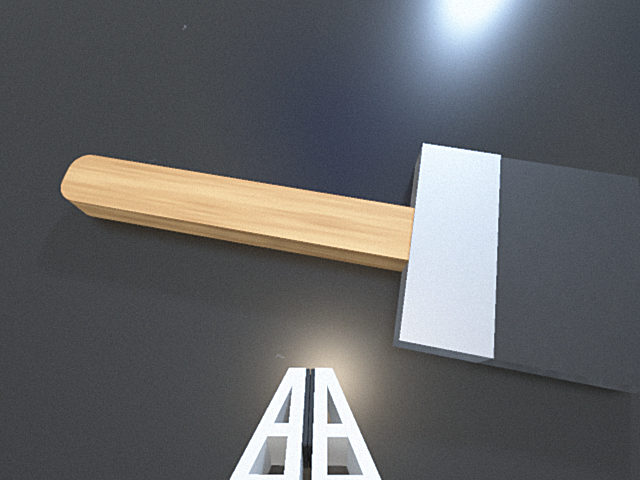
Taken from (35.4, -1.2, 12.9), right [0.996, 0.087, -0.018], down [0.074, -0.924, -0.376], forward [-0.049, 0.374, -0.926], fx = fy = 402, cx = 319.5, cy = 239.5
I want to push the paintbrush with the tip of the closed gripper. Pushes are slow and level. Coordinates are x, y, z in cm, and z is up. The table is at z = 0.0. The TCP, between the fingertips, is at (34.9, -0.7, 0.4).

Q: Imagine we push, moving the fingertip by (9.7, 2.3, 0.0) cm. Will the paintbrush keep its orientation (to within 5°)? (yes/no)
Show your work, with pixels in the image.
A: The push goes from (311, 380) to (637, 329).
In the image, it goes mostly right.
The center of mass is at (417, 241).
The push's line passes below the center of mass.
Pushing right, below the center of mass, turns it counterclockwise.
Answer: no

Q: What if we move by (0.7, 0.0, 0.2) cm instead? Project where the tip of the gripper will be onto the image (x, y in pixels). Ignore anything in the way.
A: (336, 382)

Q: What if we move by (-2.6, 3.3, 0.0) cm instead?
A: (241, 267)

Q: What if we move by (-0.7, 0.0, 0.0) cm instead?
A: (287, 378)
